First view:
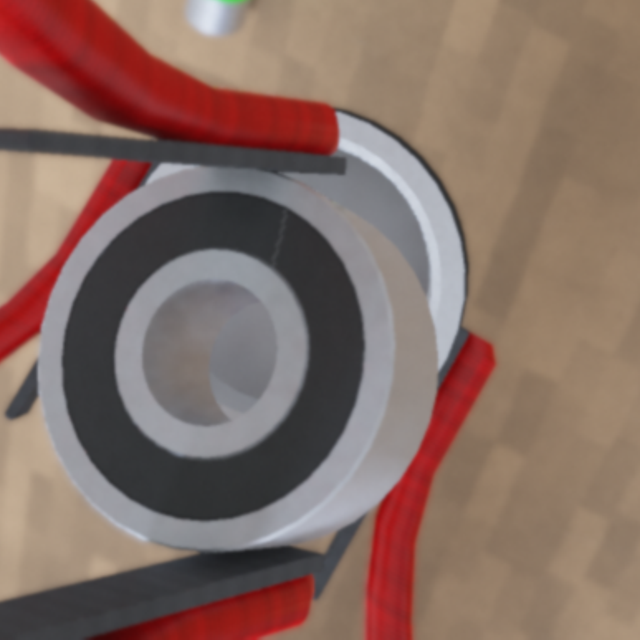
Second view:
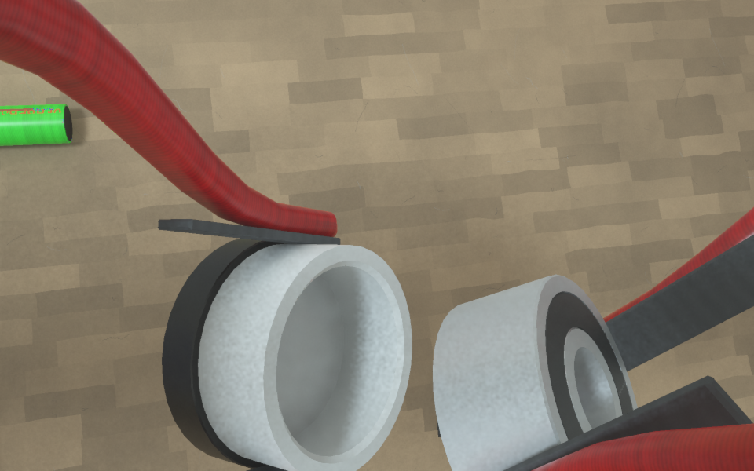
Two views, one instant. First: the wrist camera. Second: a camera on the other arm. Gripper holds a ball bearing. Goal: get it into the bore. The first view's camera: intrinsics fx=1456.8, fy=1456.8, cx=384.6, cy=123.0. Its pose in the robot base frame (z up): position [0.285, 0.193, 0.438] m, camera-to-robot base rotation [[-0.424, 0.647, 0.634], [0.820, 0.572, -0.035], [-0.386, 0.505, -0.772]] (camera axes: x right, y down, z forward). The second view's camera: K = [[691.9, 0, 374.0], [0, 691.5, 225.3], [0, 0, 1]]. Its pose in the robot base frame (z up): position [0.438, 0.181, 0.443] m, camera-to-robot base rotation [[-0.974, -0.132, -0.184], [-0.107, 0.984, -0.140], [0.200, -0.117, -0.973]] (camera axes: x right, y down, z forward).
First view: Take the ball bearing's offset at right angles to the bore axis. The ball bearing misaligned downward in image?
Yes

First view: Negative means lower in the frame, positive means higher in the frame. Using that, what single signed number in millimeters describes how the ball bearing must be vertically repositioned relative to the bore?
+6.7 mm

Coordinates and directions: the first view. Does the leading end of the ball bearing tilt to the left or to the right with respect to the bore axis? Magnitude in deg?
Right, 16°

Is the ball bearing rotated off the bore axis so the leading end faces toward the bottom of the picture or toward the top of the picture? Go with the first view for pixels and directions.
Down

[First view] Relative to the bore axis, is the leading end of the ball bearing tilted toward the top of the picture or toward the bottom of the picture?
Down
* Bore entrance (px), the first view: (290, 279)
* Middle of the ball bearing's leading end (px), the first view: (270, 366)
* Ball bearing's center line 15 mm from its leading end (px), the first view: (210, 352)
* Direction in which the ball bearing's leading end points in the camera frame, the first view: [0.28, 0.24, 0.93]
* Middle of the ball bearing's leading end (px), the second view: (498, 414)
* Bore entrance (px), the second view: (347, 360)
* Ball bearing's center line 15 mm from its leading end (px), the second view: (593, 394)
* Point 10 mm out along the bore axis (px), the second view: (391, 366)
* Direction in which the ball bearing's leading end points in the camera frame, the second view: [-0.78, 0.33, 0.53]
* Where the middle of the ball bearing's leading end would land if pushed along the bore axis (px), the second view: (326, 383)
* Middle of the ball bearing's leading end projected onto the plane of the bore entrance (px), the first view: (293, 334)

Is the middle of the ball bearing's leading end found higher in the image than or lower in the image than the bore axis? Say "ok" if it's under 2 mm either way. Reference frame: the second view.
Lower

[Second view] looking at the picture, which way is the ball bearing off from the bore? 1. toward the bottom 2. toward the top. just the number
1
